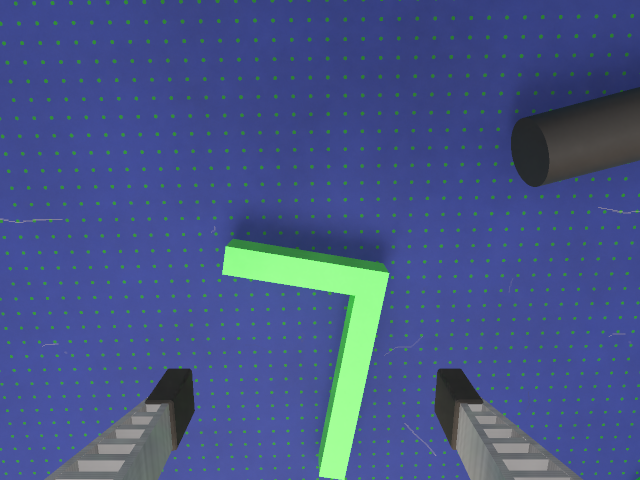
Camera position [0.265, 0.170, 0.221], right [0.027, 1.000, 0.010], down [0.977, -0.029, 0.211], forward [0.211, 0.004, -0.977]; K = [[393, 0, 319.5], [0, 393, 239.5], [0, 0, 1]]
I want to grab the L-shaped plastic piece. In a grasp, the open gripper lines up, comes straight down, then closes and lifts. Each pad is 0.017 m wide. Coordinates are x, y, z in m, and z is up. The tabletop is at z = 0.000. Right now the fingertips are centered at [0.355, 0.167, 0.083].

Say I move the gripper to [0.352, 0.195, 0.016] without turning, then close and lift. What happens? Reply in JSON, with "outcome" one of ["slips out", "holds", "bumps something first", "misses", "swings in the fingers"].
{"outcome": "holds"}

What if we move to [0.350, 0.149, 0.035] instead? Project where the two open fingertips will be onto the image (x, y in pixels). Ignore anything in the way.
[184, 327] and [371, 327]

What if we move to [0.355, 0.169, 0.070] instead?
[205, 372] and [429, 372]

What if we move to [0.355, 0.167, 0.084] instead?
[192, 392] and [436, 392]

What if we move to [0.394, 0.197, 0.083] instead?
[275, 473] and [504, 472]
